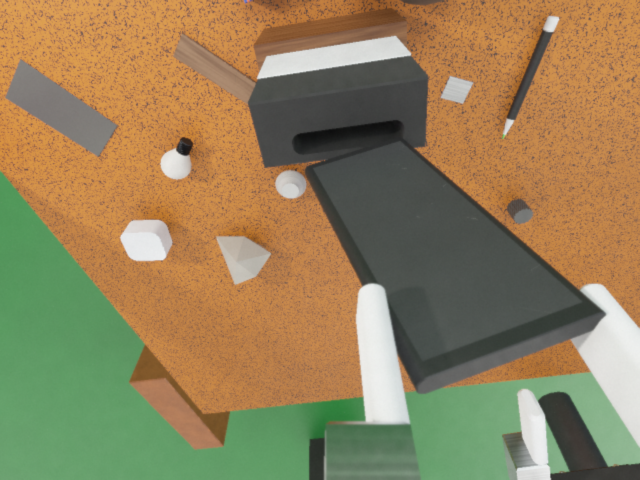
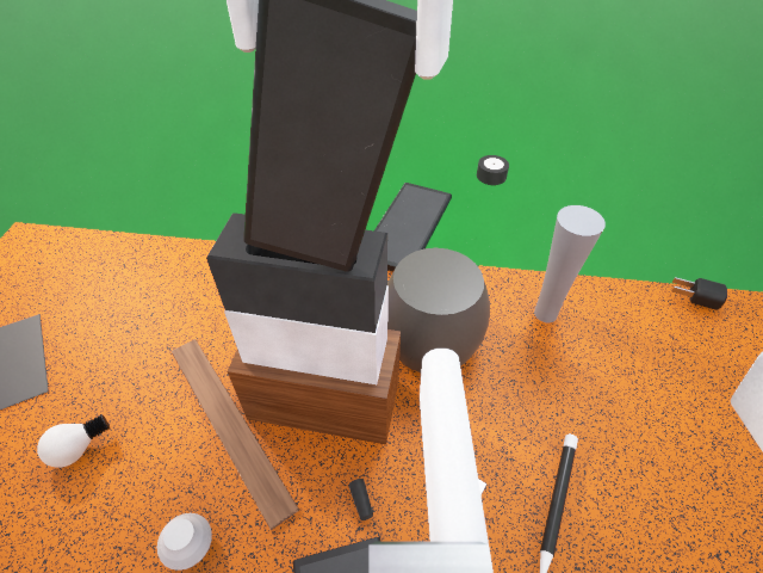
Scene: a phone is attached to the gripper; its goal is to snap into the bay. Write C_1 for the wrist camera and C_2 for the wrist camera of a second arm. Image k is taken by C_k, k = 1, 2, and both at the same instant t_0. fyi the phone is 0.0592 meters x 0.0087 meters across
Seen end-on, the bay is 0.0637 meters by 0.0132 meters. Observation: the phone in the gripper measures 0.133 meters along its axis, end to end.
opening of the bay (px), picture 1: [347, 137]
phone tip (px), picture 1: [355, 157]
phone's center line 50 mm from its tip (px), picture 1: [391, 203]
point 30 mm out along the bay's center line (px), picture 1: [351, 162]
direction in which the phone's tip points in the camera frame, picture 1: [-0.26, -0.59, 0.77]
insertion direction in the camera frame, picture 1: [-0.01, -0.63, 0.78]
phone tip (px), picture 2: [299, 252]
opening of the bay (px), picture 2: [301, 253]
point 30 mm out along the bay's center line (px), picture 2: [294, 211]
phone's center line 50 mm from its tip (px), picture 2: [312, 181]
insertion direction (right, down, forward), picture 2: [0.00, 0.67, 0.74]
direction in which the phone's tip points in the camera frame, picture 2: [-0.25, 0.60, 0.76]
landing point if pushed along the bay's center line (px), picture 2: [301, 264]
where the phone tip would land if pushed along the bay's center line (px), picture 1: [353, 150]

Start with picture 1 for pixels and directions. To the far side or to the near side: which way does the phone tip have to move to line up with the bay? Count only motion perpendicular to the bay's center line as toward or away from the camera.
near side

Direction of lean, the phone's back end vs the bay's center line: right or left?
right

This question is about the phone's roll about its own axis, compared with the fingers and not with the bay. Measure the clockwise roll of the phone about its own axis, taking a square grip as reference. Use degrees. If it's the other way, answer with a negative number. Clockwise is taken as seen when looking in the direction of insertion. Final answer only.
-11

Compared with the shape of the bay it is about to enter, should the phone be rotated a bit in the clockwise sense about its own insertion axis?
Yes

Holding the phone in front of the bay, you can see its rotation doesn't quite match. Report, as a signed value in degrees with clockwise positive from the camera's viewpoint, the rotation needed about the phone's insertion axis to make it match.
+3 degrees

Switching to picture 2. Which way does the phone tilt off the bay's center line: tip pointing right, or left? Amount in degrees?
left, 13 degrees

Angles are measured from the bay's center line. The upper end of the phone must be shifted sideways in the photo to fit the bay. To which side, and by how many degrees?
Left, 13°
